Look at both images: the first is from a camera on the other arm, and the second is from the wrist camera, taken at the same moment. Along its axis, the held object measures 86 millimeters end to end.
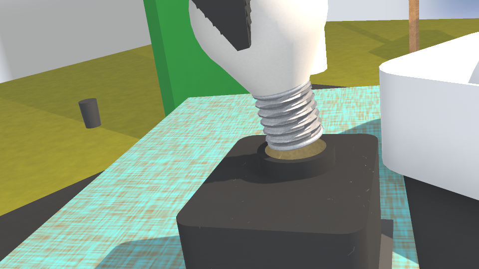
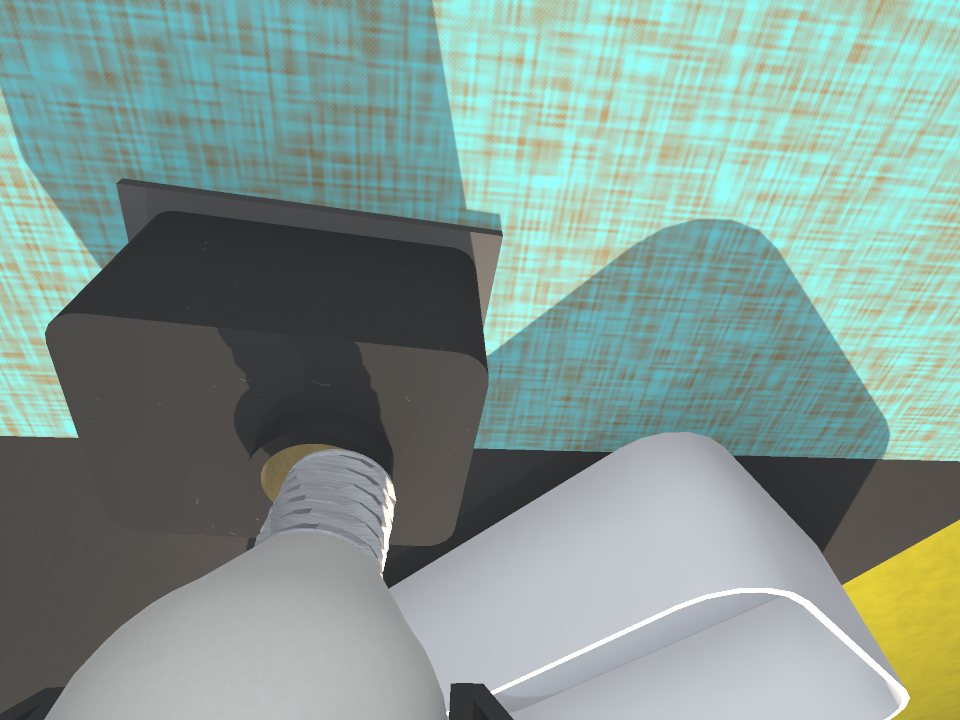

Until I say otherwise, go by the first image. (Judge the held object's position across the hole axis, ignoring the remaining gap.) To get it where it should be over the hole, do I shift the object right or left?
left
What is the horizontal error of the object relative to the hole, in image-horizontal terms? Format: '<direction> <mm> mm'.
right 0.6 mm
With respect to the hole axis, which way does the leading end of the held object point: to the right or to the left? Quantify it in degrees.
Right, 10 degrees
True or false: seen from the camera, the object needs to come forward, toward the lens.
True
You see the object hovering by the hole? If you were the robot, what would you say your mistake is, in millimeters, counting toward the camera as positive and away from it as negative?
-5.1 mm
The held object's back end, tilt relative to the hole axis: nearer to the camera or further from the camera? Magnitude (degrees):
Nearer, 2 degrees
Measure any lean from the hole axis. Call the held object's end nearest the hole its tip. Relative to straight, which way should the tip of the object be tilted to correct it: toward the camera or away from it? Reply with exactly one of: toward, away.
toward
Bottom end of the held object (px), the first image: x=295, y=138
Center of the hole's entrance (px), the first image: x=295, y=147
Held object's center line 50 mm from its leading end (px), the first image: x=263, y=28
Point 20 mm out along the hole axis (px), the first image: x=290, y=102
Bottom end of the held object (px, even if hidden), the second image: x=341, y=491
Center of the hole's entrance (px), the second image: x=319, y=484
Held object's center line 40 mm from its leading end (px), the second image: x=292, y=650
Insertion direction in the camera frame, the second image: [-0.06, -0.60, 0.80]
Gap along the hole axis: 2.2 mm
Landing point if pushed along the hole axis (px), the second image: x=342, y=483
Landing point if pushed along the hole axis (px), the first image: x=296, y=142
